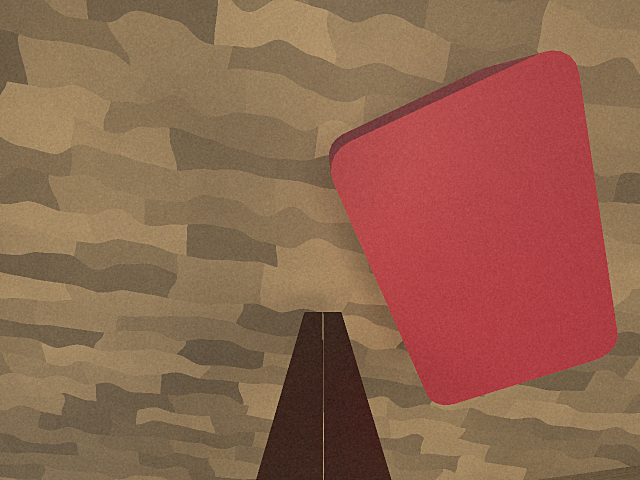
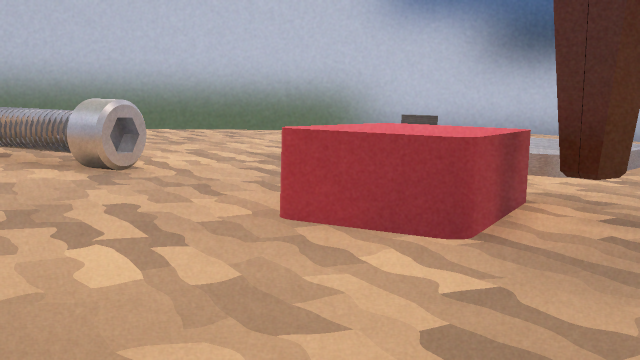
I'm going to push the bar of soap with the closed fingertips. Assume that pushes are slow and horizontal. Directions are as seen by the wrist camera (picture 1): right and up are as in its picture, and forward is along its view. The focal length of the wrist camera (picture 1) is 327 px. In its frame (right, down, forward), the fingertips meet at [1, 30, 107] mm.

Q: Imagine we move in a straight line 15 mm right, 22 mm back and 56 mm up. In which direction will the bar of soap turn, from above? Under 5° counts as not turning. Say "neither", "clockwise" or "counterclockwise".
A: clockwise

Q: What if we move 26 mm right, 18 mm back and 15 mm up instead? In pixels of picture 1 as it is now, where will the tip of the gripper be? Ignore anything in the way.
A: [418, 291]

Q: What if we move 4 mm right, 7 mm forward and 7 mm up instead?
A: [334, 304]
